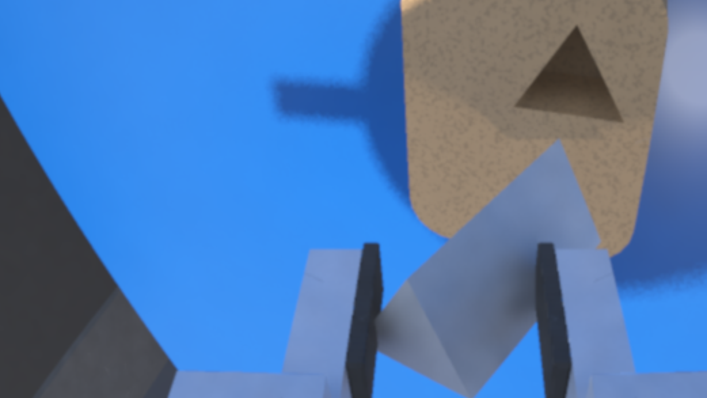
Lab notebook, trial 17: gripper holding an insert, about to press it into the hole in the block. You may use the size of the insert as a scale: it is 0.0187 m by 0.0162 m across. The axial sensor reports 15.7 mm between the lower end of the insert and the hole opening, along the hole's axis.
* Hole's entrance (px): (571, 85)
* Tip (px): (553, 195)
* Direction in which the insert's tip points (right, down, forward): [0.55, -0.55, 0.62]
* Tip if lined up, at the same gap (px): (559, 129)
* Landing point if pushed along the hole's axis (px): (565, 146)
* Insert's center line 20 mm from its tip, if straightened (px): (533, 275)
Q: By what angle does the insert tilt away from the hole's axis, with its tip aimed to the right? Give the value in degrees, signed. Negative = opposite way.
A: 19.3
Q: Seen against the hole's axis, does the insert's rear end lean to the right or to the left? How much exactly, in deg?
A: 19.3° left
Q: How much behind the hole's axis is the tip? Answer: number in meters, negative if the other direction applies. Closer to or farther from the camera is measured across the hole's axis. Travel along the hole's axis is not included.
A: 0.012
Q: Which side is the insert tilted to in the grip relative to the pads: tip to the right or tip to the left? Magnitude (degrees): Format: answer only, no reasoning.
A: 33.6° right
